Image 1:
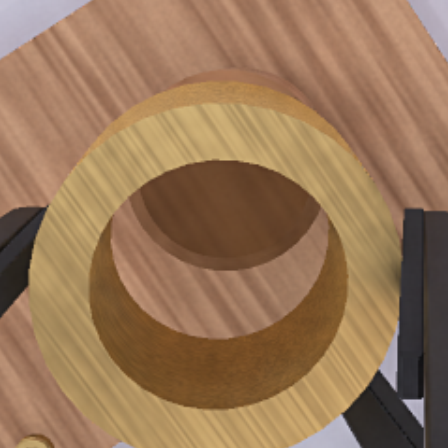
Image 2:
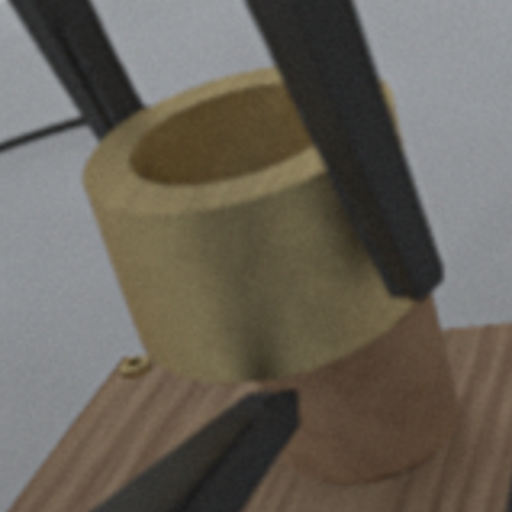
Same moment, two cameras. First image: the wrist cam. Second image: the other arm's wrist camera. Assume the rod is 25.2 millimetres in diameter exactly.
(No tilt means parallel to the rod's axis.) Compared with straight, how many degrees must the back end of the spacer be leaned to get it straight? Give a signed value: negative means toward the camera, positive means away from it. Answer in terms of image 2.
+7°
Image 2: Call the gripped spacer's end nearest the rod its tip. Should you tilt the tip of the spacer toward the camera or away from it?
toward
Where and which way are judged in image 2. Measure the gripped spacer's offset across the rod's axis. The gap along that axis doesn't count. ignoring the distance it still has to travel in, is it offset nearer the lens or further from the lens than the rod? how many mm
nearer the lens, 3.7 mm
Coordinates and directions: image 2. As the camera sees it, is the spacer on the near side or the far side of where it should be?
the near side
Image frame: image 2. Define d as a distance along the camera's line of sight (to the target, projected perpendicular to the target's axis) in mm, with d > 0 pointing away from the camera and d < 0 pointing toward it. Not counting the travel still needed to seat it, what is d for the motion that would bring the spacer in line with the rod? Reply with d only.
3.7
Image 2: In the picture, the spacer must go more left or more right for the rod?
More right
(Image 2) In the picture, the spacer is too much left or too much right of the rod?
Too much left
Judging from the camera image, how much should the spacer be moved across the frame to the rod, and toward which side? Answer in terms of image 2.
6.1 mm toward the right
